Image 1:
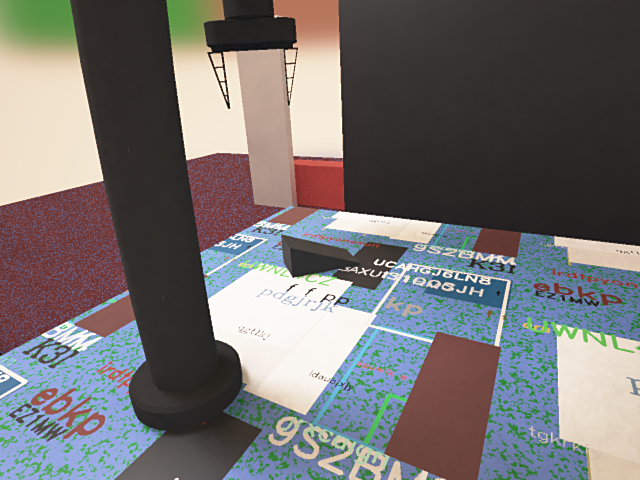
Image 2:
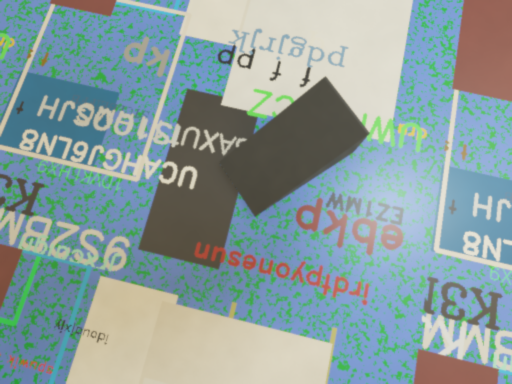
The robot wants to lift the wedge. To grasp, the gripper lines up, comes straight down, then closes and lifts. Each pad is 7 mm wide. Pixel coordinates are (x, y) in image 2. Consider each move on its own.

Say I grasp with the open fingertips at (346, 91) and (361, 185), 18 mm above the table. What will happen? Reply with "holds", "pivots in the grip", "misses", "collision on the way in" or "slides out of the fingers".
slides out of the fingers

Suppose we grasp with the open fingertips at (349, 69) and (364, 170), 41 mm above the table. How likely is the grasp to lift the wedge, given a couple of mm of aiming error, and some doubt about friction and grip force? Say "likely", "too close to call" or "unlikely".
unlikely

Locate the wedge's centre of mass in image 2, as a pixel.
(302, 142)
